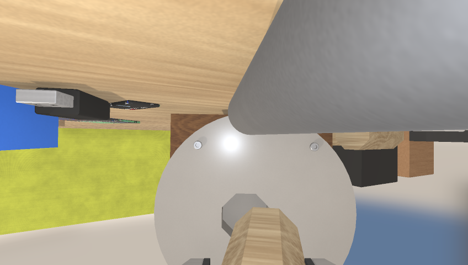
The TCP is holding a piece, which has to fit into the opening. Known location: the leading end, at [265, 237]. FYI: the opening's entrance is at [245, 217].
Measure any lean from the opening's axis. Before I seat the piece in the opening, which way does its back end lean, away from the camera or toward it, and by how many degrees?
Away from the camera, by 4 degrees.
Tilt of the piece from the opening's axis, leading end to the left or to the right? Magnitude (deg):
10° right
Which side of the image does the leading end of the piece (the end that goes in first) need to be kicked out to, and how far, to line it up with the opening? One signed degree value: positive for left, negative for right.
10°
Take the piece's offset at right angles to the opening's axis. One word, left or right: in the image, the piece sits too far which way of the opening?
right
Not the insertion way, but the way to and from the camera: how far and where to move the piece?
6.5 mm farther from the camera
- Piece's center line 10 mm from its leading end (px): [265, 250]
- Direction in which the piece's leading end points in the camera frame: [0.16, -0.08, 0.98]
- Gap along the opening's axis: 47.5 mm
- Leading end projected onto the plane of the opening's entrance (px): [255, 205]
